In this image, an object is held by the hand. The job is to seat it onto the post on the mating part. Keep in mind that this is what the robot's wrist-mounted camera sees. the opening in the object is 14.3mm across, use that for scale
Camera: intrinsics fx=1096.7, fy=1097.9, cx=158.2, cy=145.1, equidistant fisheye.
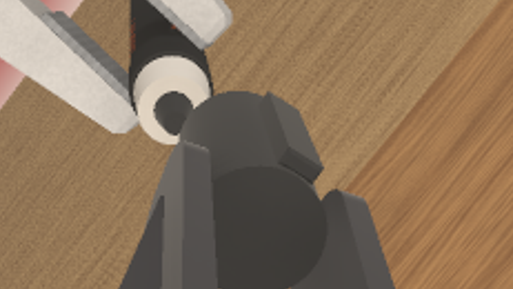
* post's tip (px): (175, 123)
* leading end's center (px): (236, 146)
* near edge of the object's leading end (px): (226, 91)
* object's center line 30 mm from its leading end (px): (254, 225)
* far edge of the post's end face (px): (177, 135)
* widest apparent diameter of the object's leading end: 116 px
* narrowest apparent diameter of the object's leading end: 109 px
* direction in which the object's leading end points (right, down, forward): [-0.01, -0.32, 0.95]
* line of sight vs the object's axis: 19.5°
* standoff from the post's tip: 12.5 mm
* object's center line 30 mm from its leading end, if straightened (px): (257, 226)
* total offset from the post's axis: 8.7 mm
